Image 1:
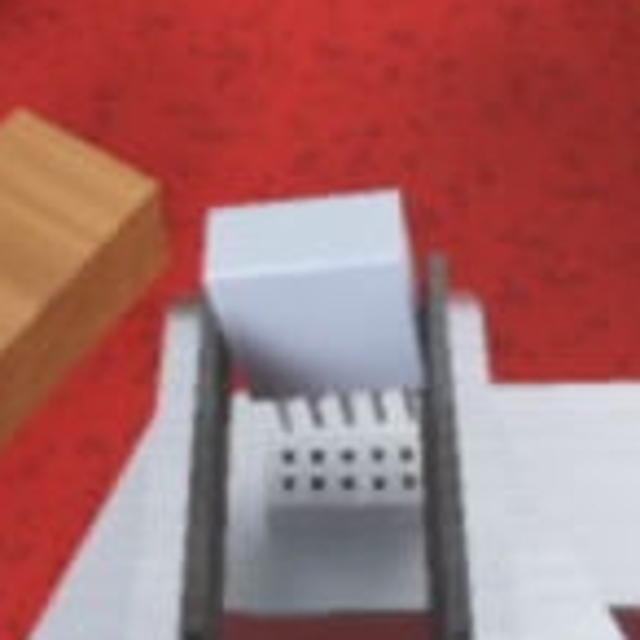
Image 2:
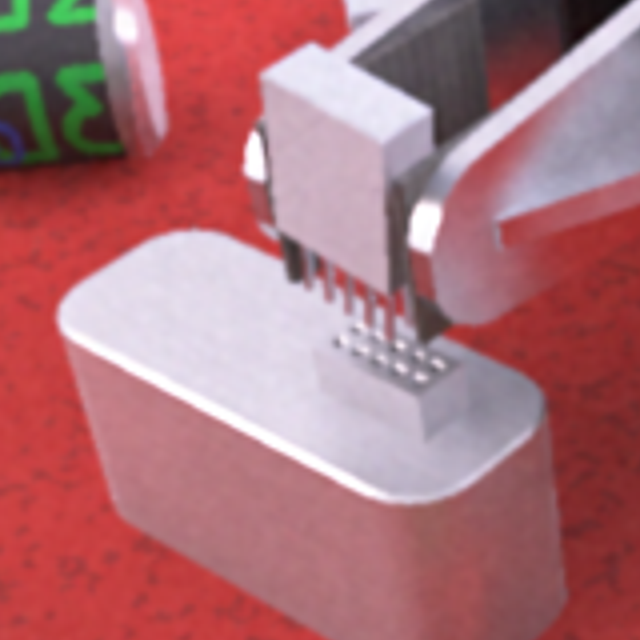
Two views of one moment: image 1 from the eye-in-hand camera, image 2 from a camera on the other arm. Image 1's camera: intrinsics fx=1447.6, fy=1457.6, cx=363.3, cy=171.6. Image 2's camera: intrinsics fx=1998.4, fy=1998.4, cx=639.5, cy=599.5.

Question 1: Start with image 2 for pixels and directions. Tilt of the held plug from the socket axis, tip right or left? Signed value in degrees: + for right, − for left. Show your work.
Tip at x=359, y=306
20 mm back along its center line: x=348, y=128
If it were straight, that would be at x=325, y=113
The difference has a component of 19.6 px right
At about 11.88 px/mm, that's 19.6 / 11.88 = 1.6 mm
Its upper end leans asin(1.6 / 20) = 5° that way, so its tip points left
Answer: -5

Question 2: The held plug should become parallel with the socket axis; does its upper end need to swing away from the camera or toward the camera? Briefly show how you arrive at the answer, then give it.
Tip at x=359, y=306
20 mm back along its center line: x=348, y=128
If it were straight, that would be at x=325, y=113
The difference has a component of 15.0 px toward the camera
At about 6.07 px/mm, that's 15.0 / 6.07 = 2.5 mm
Its upper end leans asin(2.5 / 20) = 7° that way, so its tip points away from the camera
Answer: Away

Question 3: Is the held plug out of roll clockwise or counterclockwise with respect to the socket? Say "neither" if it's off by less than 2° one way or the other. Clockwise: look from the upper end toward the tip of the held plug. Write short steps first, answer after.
Across its tip, its midline runs from x=347, y=315 to x=372, y=297
Matched to the socket, that would run from x=347, y=315 to x=372, y=297
So it's rolled about 0°
Answer: neither

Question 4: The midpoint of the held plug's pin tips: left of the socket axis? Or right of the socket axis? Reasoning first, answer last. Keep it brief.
Tip at x=359, y=306, socket at x=386, y=354
Gap along the axis ≈ 6.7 mm
Pushed straight in, it lands at x=369, y=364
Its miss has a component of 18.2 px left
Scale that way ≈ 10.64 px/mm
Offset = 18.2 / 10.64 = 1.7 mm
Answer: Left
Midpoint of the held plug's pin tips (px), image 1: x=350, y=408
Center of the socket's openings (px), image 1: x=347, y=469
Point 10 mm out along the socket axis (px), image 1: x=348, y=410
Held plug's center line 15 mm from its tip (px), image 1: x=321, y=304
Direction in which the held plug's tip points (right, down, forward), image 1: [0.14, 0.63, 0.76]
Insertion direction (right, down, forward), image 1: [-0.01, 0.63, 0.78]
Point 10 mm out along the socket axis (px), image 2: x=371, y=266
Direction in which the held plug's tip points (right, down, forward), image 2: [-0.06, 0.64, 0.77]
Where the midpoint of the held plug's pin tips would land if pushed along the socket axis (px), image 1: x=350, y=447

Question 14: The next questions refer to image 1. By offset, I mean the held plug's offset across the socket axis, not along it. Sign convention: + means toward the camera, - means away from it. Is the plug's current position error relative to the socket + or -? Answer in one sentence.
The error is -.
